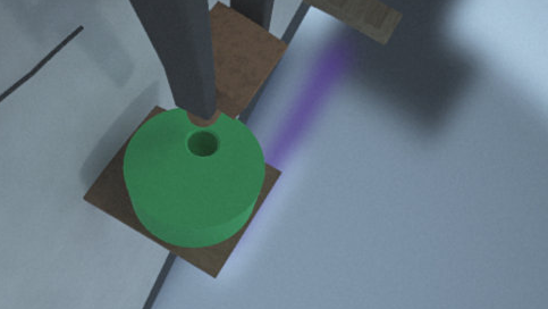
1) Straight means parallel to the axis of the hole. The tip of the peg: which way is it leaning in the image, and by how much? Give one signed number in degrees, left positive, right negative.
5°
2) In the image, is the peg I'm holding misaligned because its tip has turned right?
No
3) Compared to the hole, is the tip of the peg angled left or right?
Left.
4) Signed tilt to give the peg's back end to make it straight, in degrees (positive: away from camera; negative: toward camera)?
+24°
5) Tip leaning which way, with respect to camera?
Away from the camera.
